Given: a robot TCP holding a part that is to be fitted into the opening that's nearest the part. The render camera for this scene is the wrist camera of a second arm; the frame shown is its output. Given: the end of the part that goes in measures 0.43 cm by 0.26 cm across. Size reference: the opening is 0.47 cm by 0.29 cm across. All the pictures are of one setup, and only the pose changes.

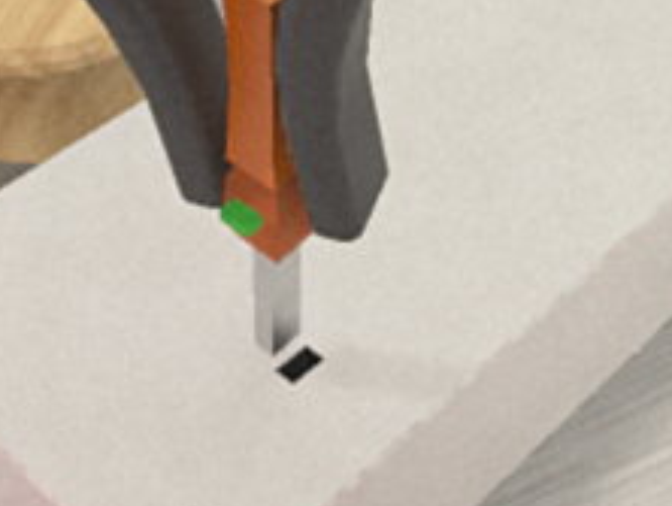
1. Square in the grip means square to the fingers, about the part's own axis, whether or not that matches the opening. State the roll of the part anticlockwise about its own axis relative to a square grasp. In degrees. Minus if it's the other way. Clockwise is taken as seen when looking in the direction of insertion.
-19
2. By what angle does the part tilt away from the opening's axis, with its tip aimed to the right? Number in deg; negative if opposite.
-4
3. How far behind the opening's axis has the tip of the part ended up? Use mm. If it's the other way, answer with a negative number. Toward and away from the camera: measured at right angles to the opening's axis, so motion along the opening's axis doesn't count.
1.7
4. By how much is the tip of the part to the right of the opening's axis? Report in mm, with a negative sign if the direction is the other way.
-1.9
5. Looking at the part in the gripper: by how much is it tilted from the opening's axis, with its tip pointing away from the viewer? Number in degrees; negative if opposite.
5
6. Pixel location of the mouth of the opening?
(299, 364)

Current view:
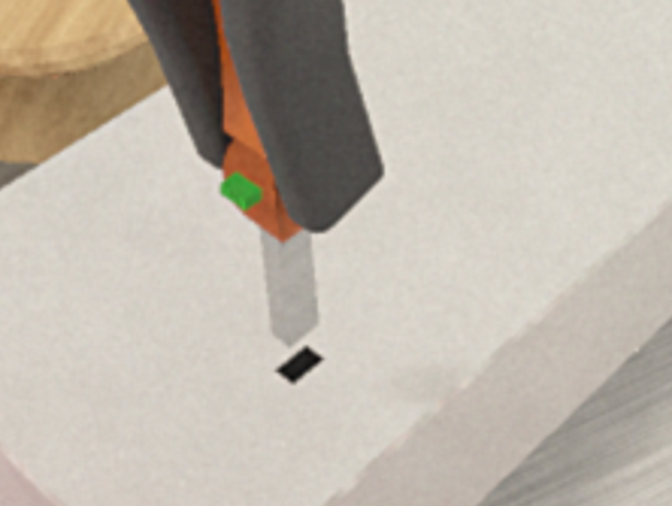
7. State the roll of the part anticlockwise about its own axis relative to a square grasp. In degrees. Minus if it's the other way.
0
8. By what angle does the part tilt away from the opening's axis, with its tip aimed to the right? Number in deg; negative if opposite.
0
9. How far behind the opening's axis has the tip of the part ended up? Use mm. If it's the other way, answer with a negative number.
0.0
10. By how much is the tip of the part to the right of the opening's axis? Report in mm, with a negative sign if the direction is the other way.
0.0
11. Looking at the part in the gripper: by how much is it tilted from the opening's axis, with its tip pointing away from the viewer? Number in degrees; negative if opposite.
0
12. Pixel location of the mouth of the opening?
(299, 364)

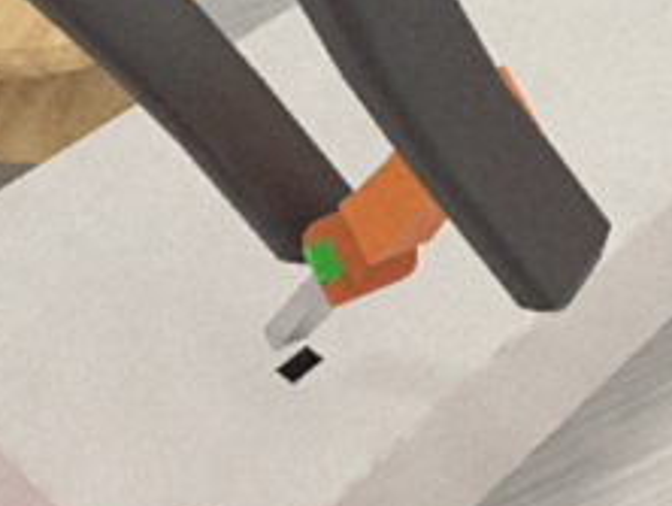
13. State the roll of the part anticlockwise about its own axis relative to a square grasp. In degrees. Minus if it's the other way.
-3
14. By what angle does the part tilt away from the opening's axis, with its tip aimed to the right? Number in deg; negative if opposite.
-22
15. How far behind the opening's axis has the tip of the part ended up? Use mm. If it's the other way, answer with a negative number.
1.3
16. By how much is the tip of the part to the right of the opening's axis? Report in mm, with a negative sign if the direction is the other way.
-1.3
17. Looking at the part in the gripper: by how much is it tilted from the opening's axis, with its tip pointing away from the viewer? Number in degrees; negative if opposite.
23
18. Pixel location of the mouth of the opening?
(299, 364)

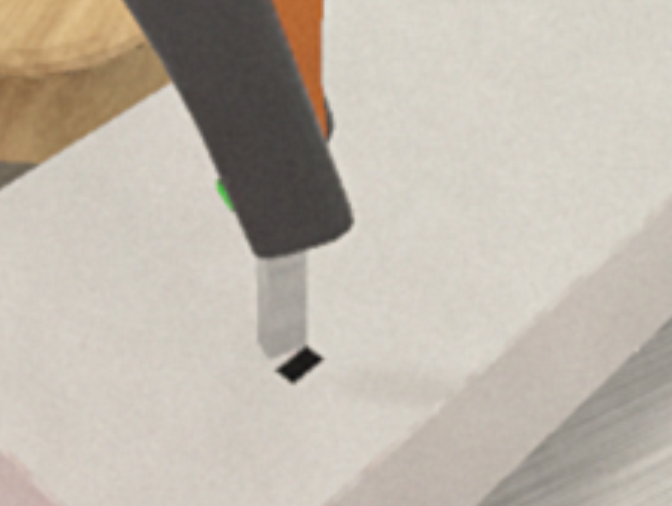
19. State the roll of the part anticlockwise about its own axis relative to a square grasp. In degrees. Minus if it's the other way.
20
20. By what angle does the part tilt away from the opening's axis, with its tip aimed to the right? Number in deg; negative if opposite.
-4
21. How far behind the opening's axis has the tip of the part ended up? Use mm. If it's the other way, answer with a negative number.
-0.3
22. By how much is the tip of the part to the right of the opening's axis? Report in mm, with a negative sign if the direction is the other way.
-1.6
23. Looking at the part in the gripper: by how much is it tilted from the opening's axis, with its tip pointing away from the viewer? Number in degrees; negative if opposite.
-1
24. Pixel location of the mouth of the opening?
(299, 364)

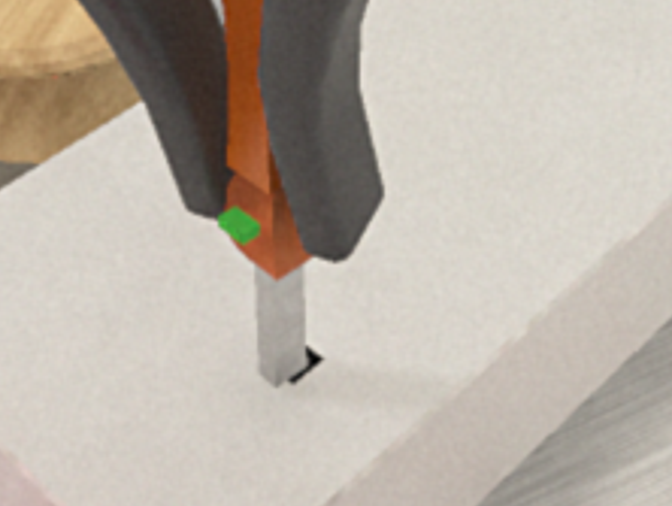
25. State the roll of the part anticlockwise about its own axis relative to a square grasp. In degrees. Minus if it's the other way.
-18
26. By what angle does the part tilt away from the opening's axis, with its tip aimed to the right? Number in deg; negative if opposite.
-3
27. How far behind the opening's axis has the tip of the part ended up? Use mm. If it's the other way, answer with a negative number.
-1.1
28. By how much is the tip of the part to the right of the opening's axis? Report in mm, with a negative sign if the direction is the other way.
-1.8
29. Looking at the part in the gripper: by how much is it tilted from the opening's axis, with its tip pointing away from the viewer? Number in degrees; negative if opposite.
-3
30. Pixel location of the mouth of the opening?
(299, 364)

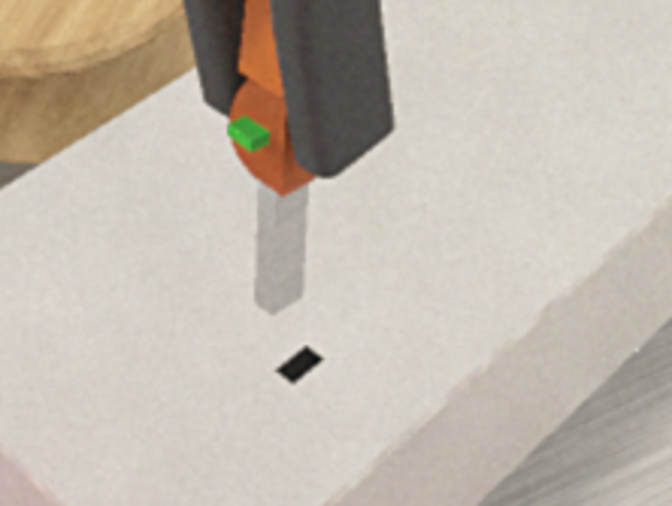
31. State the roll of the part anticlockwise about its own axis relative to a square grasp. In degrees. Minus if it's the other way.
0
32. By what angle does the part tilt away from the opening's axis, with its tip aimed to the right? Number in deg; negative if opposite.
-7
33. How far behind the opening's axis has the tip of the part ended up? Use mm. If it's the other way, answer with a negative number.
-0.8
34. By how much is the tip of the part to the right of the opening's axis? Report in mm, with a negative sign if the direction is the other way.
-1.4
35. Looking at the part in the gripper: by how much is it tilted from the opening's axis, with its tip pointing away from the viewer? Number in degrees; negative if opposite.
-5
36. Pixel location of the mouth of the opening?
(299, 364)

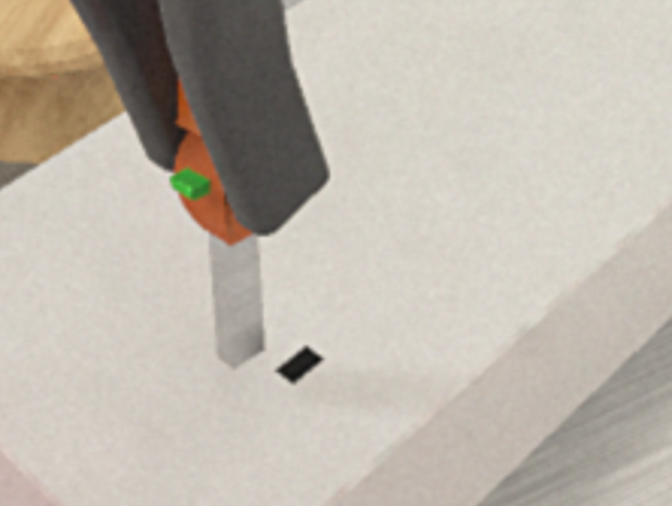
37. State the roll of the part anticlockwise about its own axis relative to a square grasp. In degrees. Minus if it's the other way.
0
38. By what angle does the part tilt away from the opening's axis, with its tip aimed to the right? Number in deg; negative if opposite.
-3
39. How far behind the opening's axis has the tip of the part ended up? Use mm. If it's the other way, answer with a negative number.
-0.2
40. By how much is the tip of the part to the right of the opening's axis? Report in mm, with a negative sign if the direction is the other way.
-5.9
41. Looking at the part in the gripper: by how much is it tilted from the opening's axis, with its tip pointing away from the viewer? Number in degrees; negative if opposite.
-11
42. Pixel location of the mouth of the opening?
(299, 364)

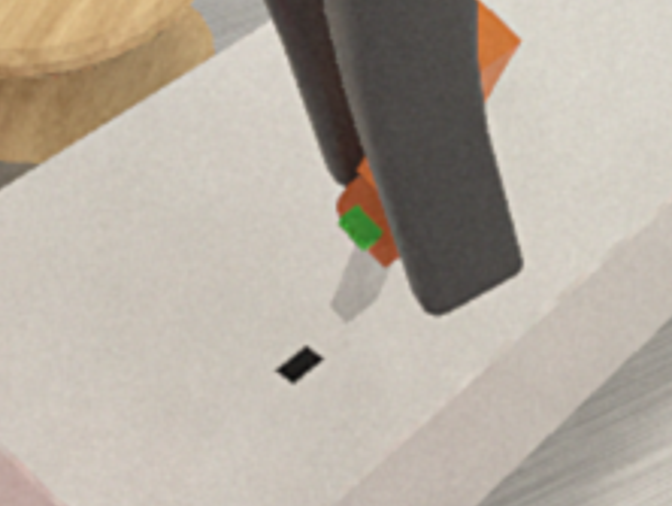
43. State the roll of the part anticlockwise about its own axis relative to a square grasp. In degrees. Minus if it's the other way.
21
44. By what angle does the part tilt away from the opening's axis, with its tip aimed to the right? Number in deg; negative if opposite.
-12
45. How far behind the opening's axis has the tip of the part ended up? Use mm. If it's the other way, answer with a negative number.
1.6
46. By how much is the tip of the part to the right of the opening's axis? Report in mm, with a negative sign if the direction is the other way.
6.1
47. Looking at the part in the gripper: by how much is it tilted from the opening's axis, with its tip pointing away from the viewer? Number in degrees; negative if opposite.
20
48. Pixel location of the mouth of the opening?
(299, 364)
